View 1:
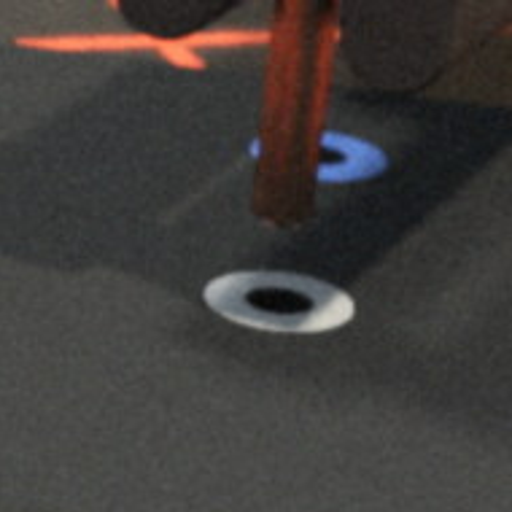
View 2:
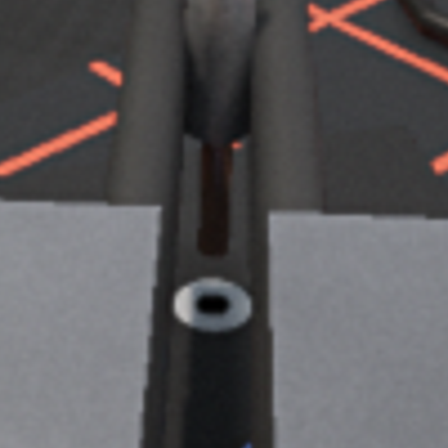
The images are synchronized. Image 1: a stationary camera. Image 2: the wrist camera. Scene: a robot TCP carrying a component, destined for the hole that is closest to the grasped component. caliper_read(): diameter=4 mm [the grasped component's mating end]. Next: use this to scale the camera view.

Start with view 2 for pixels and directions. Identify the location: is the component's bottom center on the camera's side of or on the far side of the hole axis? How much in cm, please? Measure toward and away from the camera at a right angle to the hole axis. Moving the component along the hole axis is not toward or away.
0.19 cm to the far side
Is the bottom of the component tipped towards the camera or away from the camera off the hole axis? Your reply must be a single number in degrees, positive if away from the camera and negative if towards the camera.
0.0
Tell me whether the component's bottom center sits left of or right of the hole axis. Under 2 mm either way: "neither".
neither
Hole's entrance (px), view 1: [279, 301]
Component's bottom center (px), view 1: [280, 220]
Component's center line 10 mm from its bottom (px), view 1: [298, 69]
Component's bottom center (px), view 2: [213, 252]
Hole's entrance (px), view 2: [212, 304]
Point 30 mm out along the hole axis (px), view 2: [219, 93]
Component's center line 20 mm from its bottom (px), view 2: [217, 112]
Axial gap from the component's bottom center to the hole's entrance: 0.63 cm
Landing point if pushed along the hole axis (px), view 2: [212, 295]
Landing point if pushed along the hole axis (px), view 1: [270, 311]
